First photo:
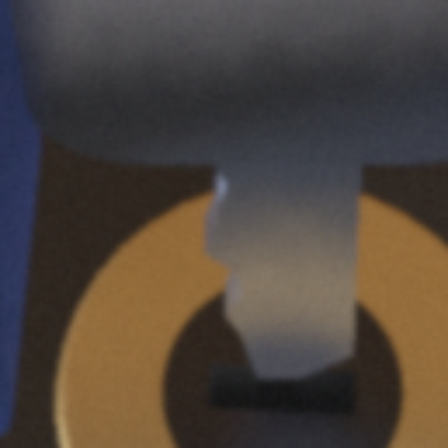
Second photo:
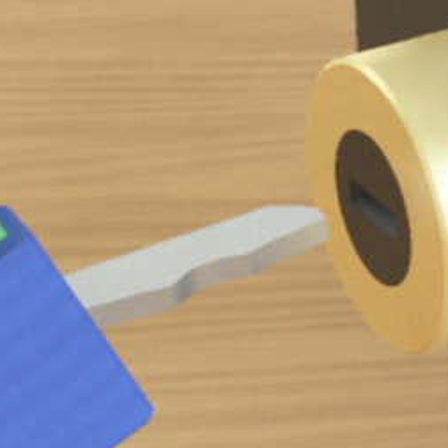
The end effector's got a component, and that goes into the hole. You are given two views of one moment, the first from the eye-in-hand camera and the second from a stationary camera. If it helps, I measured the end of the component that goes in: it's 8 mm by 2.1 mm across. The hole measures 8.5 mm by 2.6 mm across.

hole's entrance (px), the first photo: (281, 389)
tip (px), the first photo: (279, 359)
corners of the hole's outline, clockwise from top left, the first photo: (210, 364), (356, 371), (355, 416), (206, 408)
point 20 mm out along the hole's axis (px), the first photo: (263, 254)
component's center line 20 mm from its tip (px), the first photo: (277, 188)
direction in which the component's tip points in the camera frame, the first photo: [0.06, 0.58, 0.81]
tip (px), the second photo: (322, 223)
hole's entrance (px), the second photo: (372, 208)
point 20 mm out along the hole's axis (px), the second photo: (156, 271)
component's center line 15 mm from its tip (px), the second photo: (157, 279)
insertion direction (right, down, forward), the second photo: [0.85, -0.23, 0.47]
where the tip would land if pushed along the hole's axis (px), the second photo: (372, 208)
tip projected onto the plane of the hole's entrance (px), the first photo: (283, 388)
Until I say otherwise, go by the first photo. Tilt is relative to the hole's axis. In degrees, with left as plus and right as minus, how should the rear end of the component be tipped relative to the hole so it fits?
+3°
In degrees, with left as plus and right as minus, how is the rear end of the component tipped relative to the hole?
-3°
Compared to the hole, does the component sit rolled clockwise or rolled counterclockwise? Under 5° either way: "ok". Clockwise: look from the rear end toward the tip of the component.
ok
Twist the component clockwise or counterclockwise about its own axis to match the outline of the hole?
clockwise
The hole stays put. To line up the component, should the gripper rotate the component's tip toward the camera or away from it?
Rotate the tip 4° away from the camera.
